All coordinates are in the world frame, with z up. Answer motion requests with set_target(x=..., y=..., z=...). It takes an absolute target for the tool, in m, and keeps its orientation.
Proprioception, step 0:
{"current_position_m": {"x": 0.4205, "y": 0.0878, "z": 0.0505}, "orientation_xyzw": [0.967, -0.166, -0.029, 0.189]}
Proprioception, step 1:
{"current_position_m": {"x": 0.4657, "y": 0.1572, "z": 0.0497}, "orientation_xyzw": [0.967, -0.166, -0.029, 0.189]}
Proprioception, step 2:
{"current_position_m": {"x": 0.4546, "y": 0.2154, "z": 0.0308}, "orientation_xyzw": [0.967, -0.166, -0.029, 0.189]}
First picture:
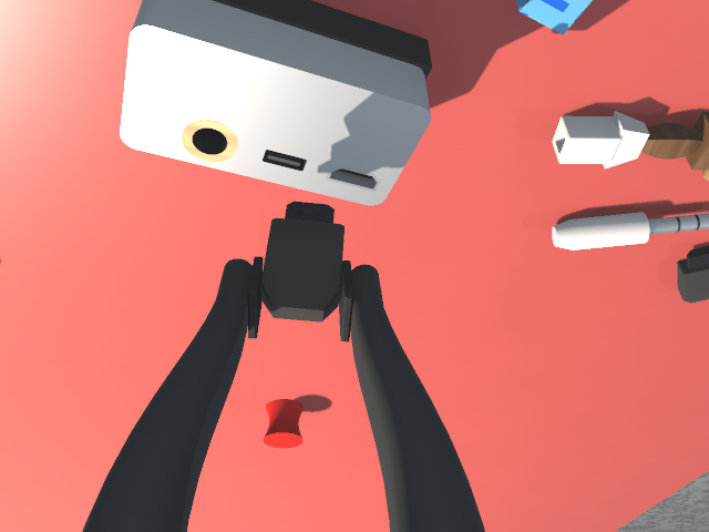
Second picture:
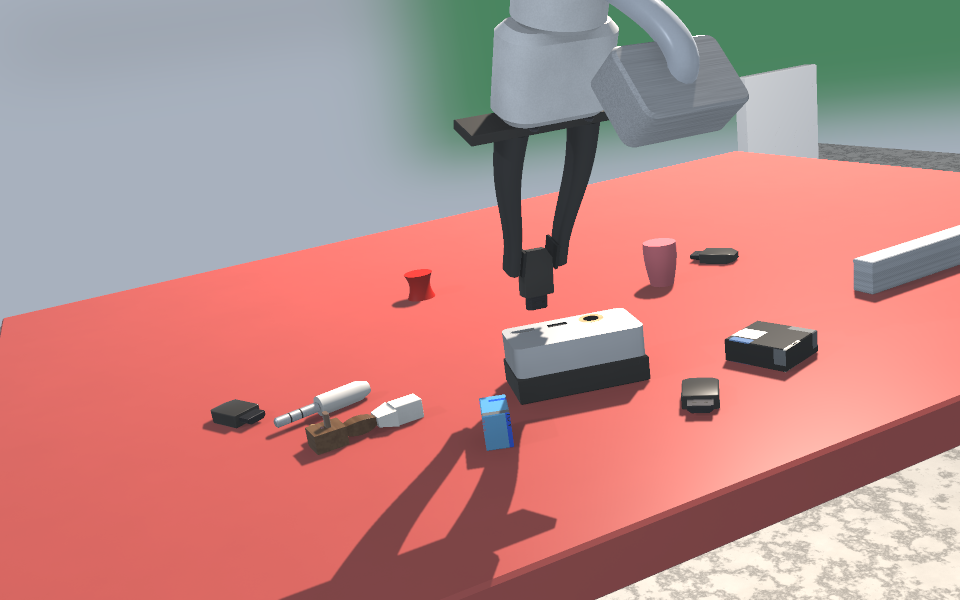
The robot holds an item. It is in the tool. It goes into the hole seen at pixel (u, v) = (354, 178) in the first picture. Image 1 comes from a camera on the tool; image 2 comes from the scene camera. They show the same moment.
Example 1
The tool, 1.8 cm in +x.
set_target(x=0.4726, y=0.2154, z=0.0308)
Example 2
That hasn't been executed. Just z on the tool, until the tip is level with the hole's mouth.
set_target(x=0.4546, y=0.2154, z=0.0198)
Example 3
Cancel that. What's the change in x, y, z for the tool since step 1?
{"x": -0.0111, "y": 0.0582, "z": -0.0189}
